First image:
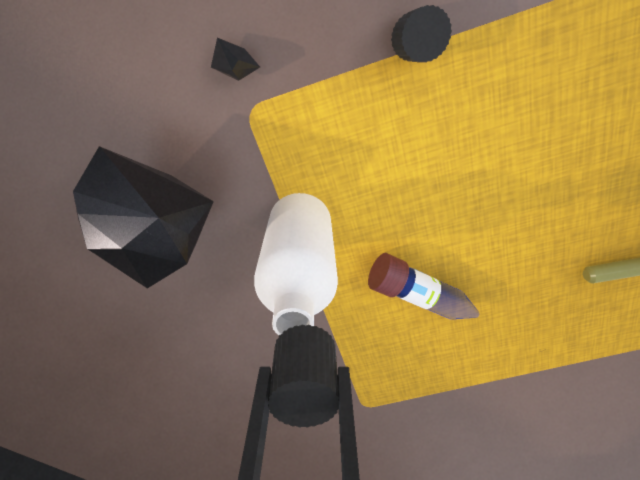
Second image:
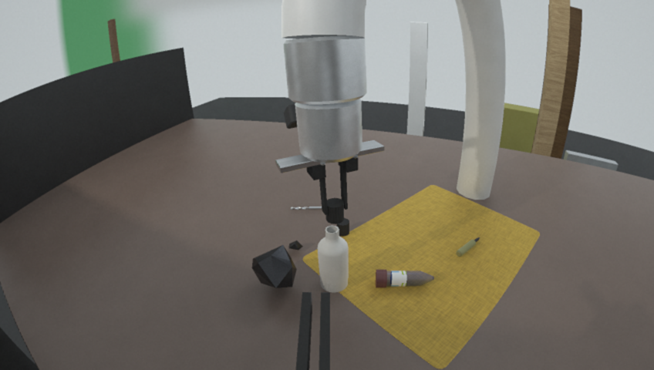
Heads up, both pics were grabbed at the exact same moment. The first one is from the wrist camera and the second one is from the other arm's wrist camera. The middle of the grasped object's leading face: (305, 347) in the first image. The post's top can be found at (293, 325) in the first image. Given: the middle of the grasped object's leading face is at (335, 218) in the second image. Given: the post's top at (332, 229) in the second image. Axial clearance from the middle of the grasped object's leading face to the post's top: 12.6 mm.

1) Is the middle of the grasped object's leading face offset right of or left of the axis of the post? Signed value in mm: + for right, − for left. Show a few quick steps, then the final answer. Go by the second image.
Leading end at (335, 218), post at (332, 229)
Gap along the axis ≈ 12.6 mm
Pushed straight on, it lands at (335, 227)
Its miss has a component of 3.4 px right
Scale that way ≈ 0.86 px/mm
Offset = 3.4 / 0.86 = 4.0 mm
=> 4.0
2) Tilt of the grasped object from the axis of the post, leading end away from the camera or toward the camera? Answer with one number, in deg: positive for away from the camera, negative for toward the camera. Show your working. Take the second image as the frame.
Leading end at (335, 218)
20 mm back along its center line: (334, 204)
If it were straight, that would be at (334, 204)
The difference has a component of 0.0 px away from the camera
At about 0.48 px/mm, that's 0.0 / 0.48 = 0.0 mm
Its rear end leans asin(0.0 / 20) = 0° that way
=> 0
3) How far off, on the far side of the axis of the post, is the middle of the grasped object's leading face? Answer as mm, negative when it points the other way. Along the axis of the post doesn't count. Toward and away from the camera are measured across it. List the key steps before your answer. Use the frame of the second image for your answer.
The second image: leading end at (335, 218), post at (332, 229)
The first image: leading end at (305, 347), post at (293, 325)
Let g be the gap along the axis, d the offset away from the second image's camera, and s the offset to the right in the second image
s ≈ 4.0 mm
In the second image it looks 11.8 mm out along the axis: 0.8 g + 0.6 d = 11.8
In the first image it looks 7.2 mm out along the axis: 0.68 g - 0.71 d + 0.21 s = 7.2
Solving: g = 12.5 mm, d = 3.0 mm
=> 3.0
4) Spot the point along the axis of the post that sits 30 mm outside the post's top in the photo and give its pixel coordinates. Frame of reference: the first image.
(288, 394)
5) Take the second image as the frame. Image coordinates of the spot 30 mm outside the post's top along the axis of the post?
(331, 207)
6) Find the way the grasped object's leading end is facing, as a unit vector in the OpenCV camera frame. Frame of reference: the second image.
[0.04, 0.88, 0.48]
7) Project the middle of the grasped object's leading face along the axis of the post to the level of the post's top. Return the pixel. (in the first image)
(305, 322)
